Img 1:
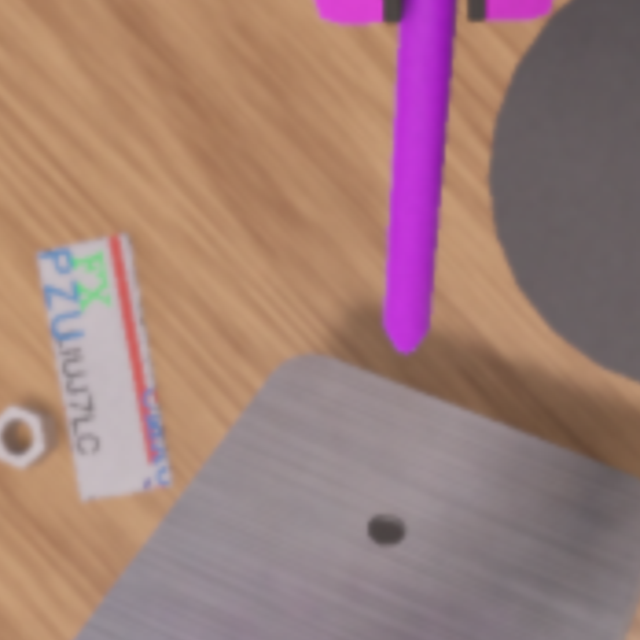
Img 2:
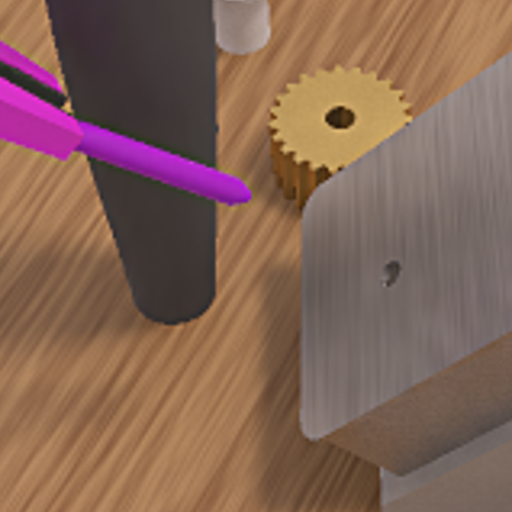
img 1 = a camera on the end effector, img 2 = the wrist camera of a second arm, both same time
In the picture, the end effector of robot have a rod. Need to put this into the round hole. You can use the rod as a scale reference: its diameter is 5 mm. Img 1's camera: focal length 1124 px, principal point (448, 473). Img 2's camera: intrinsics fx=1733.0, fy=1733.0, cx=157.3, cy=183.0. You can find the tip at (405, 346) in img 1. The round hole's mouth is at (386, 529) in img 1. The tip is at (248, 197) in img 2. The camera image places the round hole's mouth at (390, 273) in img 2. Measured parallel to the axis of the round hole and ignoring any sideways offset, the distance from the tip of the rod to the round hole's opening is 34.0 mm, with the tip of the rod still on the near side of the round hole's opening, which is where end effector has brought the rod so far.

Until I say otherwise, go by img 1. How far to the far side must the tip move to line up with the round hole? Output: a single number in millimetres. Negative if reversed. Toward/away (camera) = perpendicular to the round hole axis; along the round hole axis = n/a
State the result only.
-1

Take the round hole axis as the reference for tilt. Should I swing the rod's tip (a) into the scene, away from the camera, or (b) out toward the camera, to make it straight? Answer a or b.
a

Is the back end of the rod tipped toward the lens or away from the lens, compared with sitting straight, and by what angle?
Away from the lens, 9°
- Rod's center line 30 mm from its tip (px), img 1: (423, 82)
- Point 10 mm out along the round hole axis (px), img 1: (391, 484)
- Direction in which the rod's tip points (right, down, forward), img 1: [-0.08, 0.73, 0.68]
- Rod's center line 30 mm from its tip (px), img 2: (99, 143)
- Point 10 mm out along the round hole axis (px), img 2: (350, 251)
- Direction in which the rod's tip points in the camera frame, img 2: [0.86, 0.30, 0.41]
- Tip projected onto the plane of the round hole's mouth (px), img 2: (388, 276)
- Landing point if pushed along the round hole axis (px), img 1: (386, 525)
